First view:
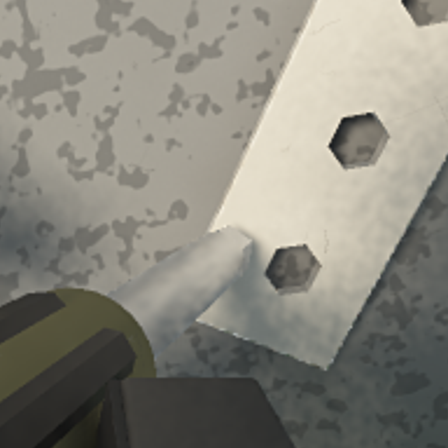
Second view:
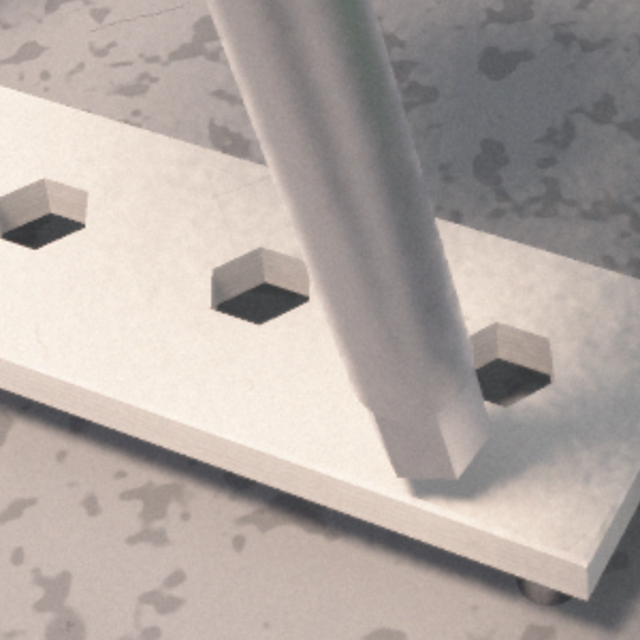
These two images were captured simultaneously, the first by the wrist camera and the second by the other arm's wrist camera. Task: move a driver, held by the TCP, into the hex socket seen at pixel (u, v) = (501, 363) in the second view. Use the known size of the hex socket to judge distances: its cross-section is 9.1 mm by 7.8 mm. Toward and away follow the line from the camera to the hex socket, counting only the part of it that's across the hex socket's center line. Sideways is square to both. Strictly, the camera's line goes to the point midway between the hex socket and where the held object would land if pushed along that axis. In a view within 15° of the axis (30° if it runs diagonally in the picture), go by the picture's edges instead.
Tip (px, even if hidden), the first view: [226, 252]
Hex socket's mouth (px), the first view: [292, 270]
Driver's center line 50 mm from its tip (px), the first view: [150, 311]
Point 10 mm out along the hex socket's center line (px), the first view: [302, 286]
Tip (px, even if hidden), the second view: [434, 433]
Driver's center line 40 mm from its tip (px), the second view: [325, 106]
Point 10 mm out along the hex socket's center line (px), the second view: [497, 267]
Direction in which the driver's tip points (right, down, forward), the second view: [0.14, 0.66, 0.74]
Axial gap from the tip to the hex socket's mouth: 4.2 mm
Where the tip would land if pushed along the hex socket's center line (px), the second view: [436, 473]
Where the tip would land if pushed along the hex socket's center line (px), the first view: [224, 246]
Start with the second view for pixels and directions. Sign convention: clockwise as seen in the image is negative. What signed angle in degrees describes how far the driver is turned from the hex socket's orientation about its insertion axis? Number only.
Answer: 18
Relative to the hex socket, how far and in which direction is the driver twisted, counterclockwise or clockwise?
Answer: It's twisted 18° counterclockwise.
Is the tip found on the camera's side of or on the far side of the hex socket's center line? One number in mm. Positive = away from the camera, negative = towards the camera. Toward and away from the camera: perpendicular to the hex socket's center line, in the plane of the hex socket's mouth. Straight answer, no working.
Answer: -10.6
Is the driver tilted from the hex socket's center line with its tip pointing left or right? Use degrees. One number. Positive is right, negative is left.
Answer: 7
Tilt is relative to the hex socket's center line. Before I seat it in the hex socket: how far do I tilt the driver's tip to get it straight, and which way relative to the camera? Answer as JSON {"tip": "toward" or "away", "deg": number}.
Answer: {"tip": "toward", "deg": 14}
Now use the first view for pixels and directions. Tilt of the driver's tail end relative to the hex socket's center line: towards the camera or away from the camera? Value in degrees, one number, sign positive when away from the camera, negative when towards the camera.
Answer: -12
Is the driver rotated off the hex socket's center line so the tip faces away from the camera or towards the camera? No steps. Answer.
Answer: Away
